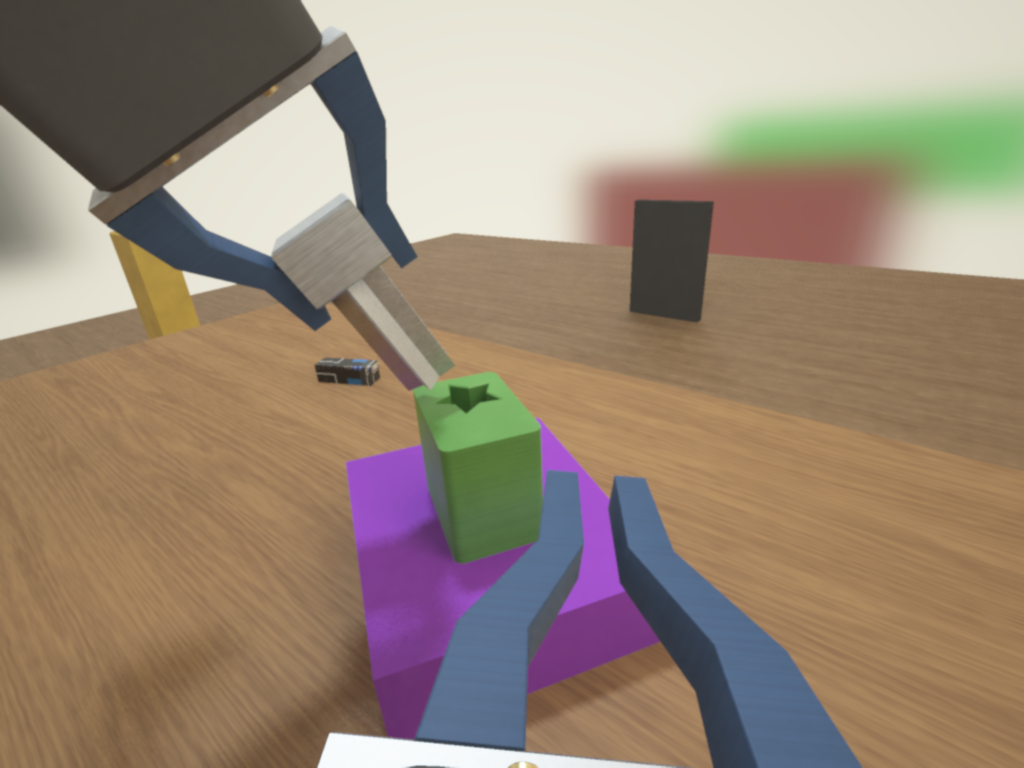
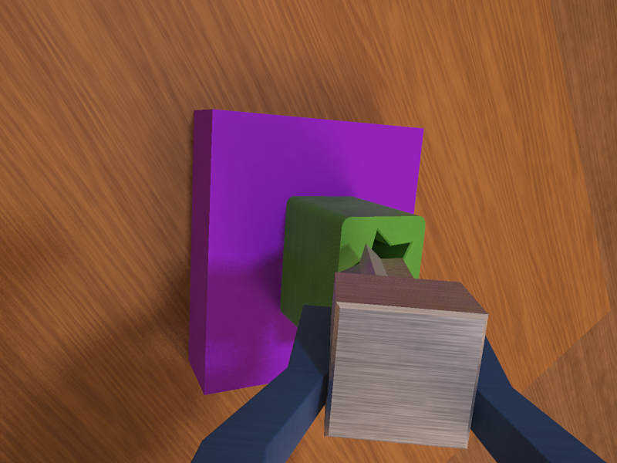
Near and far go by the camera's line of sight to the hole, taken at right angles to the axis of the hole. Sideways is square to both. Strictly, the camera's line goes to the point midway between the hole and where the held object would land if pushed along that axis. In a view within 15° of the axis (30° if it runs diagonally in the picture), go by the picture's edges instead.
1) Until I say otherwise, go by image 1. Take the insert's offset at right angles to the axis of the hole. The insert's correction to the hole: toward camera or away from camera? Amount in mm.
Away from camera, 1.8 mm.
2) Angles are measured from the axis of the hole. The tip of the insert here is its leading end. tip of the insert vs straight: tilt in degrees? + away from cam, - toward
+6°
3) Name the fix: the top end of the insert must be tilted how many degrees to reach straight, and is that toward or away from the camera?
6 degrees away from the camera
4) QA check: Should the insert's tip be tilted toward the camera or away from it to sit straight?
The tip should be tilted 6° toward the camera.
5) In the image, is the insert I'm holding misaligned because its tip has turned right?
Yes
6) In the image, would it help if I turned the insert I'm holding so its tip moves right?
No
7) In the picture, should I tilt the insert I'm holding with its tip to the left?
Yes
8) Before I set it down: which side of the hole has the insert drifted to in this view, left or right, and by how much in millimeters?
Left, 15.3 millimeters
